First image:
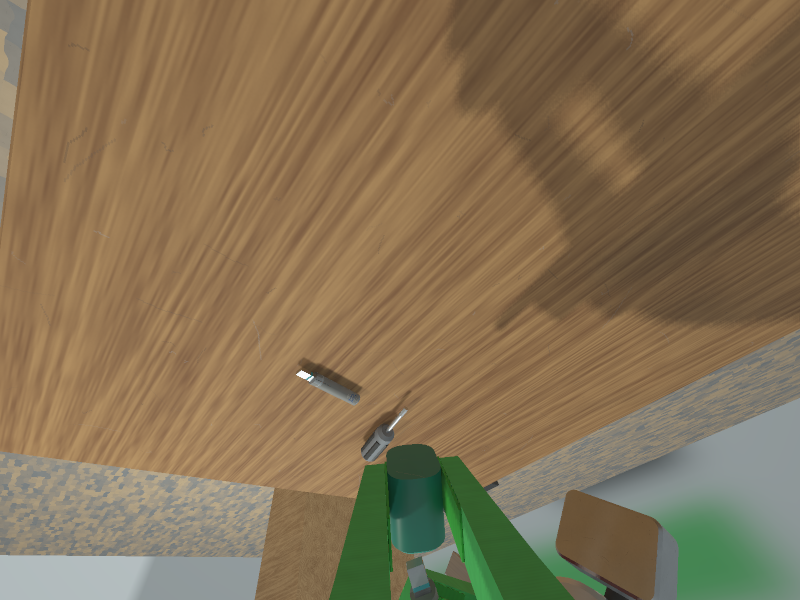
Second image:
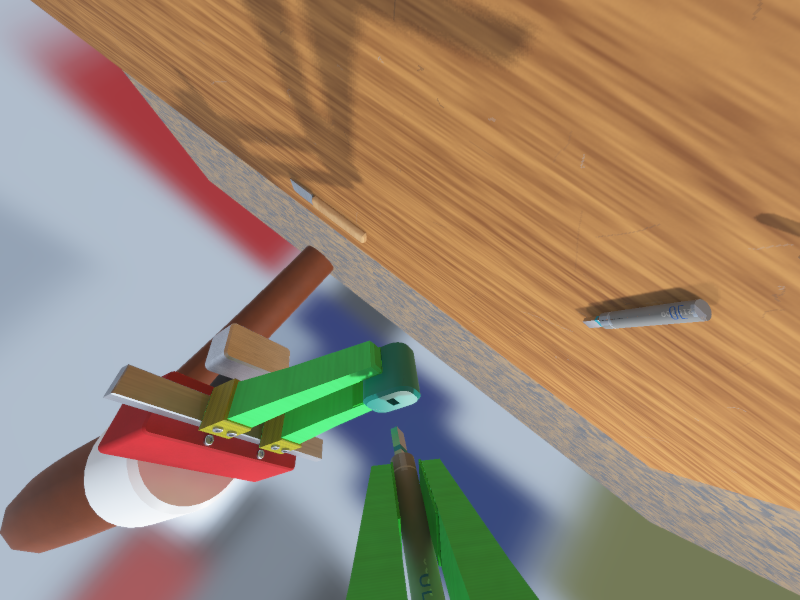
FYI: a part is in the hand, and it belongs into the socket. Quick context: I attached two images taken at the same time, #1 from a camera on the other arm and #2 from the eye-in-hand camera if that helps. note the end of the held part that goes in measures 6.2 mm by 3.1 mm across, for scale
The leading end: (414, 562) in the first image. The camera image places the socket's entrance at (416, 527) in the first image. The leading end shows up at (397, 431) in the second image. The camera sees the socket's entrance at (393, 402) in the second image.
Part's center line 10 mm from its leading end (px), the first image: (420, 584)
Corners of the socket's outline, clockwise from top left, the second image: (386, 400), (393, 398), (400, 403), (393, 405)
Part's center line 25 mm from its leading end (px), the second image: (408, 493)
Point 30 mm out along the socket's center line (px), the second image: (400, 477)
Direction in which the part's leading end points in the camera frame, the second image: [-0.17, -0.49, 0.85]
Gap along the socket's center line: 12.4 mm
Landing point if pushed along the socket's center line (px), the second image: (394, 403)
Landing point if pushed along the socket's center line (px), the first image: (412, 527)
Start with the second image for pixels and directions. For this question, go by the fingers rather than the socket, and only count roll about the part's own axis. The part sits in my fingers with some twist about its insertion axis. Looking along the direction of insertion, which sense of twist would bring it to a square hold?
Clockwise
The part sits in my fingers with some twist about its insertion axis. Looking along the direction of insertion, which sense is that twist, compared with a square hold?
Counterclockwise
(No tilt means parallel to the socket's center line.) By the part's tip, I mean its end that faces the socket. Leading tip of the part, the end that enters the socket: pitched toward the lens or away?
Away
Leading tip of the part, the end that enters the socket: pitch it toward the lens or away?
Toward the lens
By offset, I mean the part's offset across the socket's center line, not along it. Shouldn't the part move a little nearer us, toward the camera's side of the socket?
Yes
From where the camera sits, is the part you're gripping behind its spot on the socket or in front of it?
Behind
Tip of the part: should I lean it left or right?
Right.
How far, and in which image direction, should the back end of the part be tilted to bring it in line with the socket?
5° to the left
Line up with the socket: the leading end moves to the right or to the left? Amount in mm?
0.5 mm left
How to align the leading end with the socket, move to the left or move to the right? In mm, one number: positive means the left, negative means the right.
0.5
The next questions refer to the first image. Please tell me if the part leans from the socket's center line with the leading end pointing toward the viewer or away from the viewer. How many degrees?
12° toward
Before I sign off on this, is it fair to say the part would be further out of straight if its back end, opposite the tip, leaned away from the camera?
Yes
